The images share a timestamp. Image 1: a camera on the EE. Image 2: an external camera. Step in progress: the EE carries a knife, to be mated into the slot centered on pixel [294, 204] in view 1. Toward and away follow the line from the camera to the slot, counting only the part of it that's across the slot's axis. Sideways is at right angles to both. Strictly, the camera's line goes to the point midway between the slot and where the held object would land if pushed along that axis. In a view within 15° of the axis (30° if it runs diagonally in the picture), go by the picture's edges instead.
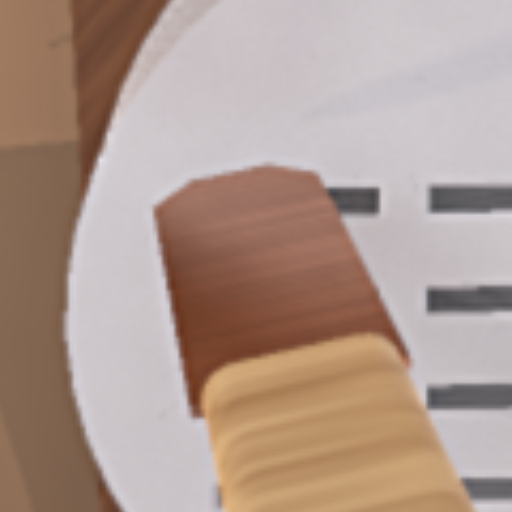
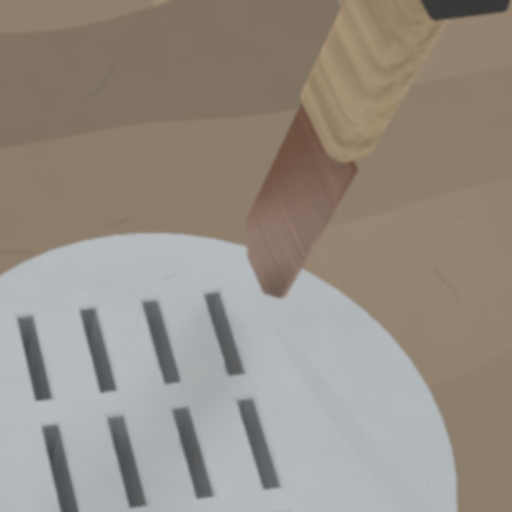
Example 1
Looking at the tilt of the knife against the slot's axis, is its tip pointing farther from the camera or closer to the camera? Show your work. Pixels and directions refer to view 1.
Tip at [229, 174]
50 mm back along its center line: [283, 331]
If it were straight, that would be at [212, 343]
The difference has a component of 12.2 px closer to the camera
At about 8.88 px/mm, that's 12.2 / 8.88 = 1.4 mm
Its rear end leans asin(1.4 / 50) = 2° that way, so its tip points farther from the camera
=> Farther

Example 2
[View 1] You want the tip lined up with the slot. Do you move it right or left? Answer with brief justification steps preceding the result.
Tip at [229, 174], slot at [294, 204]
Gap along the axis ≈ 10.1 mm
Pushed straight in, it lands at [232, 149]
Its miss has a component of 63.9 px left
Scale that way ≈ 7.19 px/mm
Offset = 63.9 / 7.19 = 8.9 mm
=> Right

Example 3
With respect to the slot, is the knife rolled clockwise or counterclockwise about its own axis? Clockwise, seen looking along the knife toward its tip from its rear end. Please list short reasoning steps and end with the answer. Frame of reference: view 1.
Across its tip, its midline runs from [191, 182] to [268, 166]
Matched to the slot, that would run from [191, 177] to [268, 172]
So it's rolled about 9° counterclockwise
=> Counterclockwise

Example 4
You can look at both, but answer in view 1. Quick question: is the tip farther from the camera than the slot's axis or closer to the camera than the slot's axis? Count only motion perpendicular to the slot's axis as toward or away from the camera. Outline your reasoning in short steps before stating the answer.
View 1: tip at [229, 174], slot at [294, 204]
View 2: tip at [256, 274], slot at [224, 331]
Let g be the gap along the axis, d the offset away from view 1's camera, and s the offset to the right in view 1
s ≈ -8.9 mm
In view 1 it looks -4.0 mm out along the axis: 0.36 g + 0.93 d + 0.05 s = -4.0
In view 2 it looks 15.1 mm out along the axis: 0.59 g - 0.34 d - 0.73 s = 15.1
Solving: g = 10.1 mm, d = -7.7 mm
=> Closer

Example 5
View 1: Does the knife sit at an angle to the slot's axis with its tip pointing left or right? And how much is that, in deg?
Left, 8°

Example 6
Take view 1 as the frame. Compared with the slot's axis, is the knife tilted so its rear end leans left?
No
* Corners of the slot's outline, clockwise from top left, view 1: [206, 192], [380, 189], [380, 216], [207, 219]
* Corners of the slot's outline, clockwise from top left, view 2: [203, 292], [219, 290], [245, 372], [229, 374]
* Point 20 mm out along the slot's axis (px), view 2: [239, 282]
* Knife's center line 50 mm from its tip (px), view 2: [316, 161]
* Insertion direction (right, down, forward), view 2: [0.00, 0.51, 0.86]
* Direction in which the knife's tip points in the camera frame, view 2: [-0.04, 0.38, 0.92]
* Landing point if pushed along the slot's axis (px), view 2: [248, 299]
